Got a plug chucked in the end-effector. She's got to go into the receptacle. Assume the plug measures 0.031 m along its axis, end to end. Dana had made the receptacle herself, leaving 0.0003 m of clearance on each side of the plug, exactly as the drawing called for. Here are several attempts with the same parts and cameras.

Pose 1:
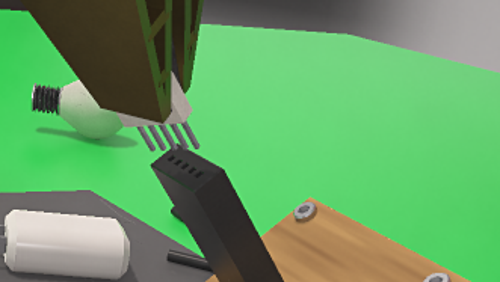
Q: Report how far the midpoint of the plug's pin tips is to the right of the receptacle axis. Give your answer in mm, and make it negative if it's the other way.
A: 0.0
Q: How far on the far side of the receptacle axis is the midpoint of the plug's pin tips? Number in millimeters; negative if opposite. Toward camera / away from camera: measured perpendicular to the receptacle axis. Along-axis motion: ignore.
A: +0.2
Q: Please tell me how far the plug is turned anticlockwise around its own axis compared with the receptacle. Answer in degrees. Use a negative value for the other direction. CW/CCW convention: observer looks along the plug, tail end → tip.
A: +27

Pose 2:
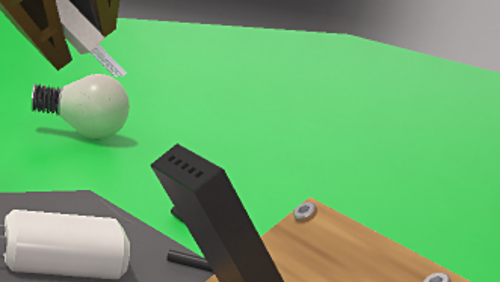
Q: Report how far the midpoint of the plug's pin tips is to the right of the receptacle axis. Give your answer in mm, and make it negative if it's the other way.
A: -2.6
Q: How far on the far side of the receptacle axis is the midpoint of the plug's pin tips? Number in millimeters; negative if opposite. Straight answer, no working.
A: +4.8
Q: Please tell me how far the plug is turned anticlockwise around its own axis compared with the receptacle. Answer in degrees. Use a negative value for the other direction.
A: -5

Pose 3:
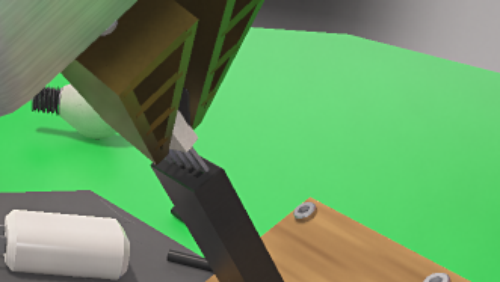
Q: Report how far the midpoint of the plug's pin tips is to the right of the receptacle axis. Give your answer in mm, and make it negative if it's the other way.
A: +0.7
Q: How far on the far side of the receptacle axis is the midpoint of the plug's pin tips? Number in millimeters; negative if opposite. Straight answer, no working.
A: -2.2
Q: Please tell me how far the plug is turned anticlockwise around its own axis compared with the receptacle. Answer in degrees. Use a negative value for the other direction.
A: +12

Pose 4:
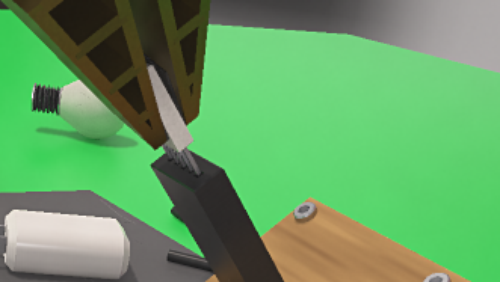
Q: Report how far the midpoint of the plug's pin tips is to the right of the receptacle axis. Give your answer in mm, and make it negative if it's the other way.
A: 0.0
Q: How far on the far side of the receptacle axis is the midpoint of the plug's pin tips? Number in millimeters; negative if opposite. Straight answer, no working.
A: 0.0
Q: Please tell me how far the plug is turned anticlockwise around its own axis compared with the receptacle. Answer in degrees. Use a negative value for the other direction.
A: 0

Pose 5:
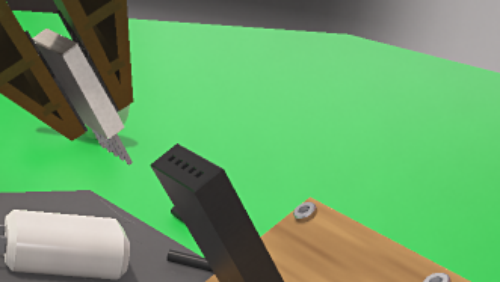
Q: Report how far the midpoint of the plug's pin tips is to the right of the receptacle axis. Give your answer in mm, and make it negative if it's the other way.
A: -12.5
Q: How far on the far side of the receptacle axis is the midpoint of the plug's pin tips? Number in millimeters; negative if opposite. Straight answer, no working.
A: -7.3
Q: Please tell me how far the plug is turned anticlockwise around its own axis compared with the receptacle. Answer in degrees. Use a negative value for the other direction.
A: 0

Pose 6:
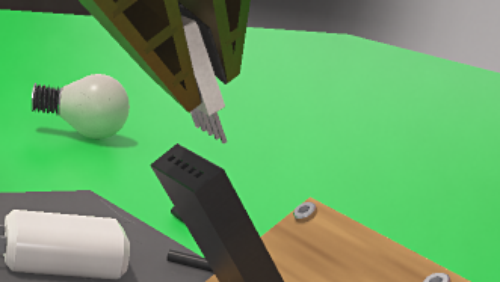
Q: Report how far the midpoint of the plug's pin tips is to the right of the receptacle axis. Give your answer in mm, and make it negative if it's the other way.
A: +9.2
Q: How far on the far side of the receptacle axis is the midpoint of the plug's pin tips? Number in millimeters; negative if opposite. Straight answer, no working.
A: +2.3
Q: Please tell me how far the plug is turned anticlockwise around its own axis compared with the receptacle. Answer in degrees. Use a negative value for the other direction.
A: -2

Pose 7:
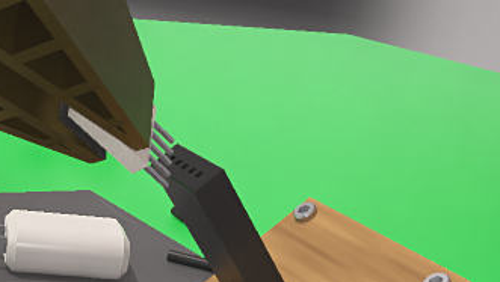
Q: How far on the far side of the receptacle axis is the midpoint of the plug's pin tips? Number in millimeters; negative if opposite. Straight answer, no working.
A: -9.8
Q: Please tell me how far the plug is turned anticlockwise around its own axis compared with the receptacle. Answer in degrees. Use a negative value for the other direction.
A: -43
